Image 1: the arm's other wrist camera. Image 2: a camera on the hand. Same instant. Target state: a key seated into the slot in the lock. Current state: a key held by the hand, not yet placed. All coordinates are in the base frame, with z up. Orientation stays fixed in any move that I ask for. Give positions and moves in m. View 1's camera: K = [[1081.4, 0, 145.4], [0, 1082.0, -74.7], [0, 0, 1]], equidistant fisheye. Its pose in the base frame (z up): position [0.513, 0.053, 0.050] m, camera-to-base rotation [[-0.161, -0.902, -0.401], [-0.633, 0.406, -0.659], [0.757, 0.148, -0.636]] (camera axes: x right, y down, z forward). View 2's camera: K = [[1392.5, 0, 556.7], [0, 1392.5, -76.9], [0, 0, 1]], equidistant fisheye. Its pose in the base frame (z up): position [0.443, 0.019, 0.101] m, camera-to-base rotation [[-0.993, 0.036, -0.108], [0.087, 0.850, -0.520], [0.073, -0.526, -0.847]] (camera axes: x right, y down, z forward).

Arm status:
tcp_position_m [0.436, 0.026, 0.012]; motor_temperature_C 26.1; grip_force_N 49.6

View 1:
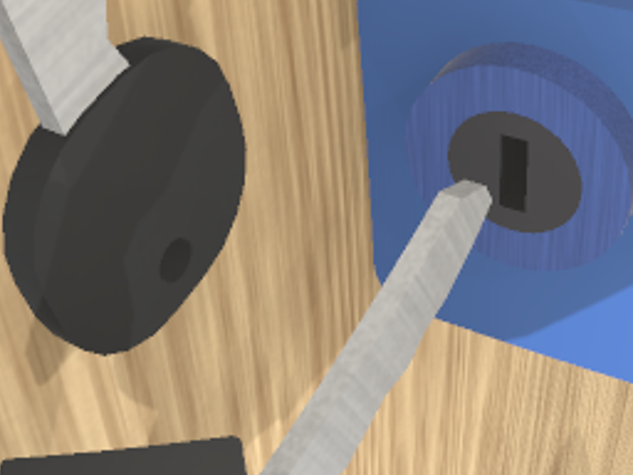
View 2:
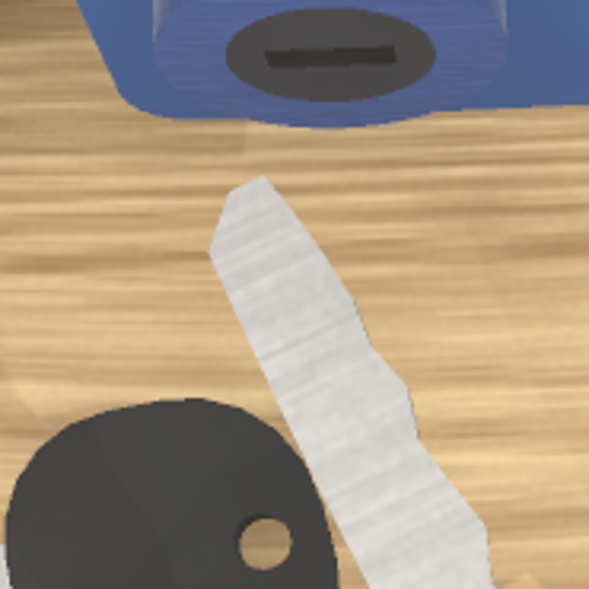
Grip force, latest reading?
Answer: 49.6 N
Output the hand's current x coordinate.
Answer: 0.436 m
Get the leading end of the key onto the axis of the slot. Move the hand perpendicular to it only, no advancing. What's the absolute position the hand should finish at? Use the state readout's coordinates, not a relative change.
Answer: [0.431, 0.026, 0.011]
